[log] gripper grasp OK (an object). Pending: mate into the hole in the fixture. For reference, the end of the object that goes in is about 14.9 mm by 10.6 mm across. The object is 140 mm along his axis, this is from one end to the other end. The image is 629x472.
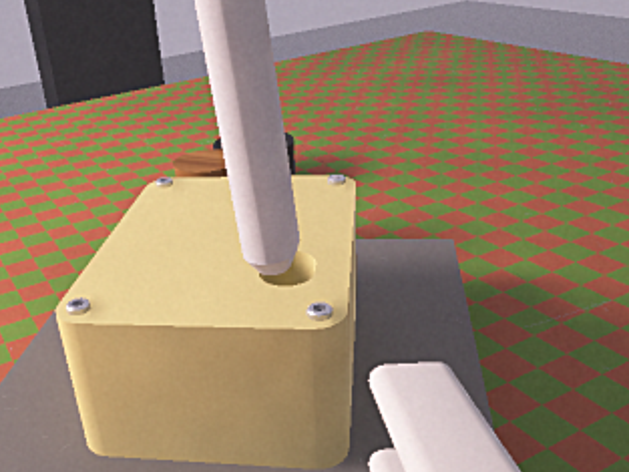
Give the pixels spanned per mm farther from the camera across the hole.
2.1
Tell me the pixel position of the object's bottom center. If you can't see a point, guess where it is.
[274, 264]
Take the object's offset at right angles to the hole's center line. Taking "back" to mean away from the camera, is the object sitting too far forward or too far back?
too far forward
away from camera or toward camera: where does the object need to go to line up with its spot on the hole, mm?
away from camera, 17.6 mm
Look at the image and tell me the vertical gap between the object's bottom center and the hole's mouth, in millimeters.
10.5
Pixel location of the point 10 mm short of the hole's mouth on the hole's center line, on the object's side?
[285, 228]
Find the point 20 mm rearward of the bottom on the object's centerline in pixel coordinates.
[259, 170]
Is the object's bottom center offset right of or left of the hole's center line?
Left
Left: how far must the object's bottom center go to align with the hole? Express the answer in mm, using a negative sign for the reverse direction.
-2.7
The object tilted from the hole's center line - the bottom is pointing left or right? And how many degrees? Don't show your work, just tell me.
5° right
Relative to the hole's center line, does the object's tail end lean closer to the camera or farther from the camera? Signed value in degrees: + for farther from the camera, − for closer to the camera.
1
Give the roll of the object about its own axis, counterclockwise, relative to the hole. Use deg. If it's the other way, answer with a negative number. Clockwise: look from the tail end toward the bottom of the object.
-1
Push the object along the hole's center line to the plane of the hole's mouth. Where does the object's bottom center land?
[277, 309]
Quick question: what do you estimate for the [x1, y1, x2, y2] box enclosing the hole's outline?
[259, 251, 315, 286]
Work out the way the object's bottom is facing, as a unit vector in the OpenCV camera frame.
[0.17, 0.87, 0.46]
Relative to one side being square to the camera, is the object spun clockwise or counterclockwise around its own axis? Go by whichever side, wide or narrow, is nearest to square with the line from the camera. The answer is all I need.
Clockwise
